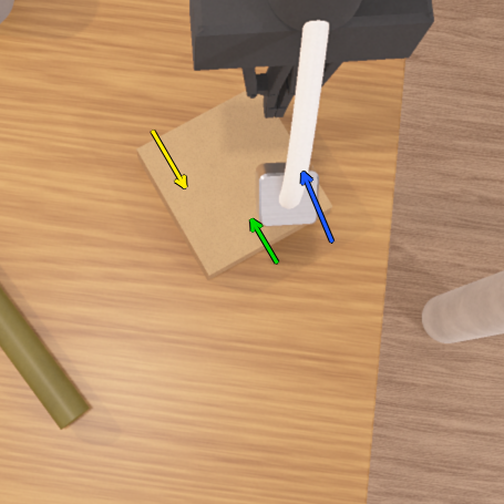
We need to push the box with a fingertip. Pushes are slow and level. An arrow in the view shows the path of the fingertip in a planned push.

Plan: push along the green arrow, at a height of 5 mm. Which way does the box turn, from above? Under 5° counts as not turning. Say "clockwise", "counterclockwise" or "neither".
neither
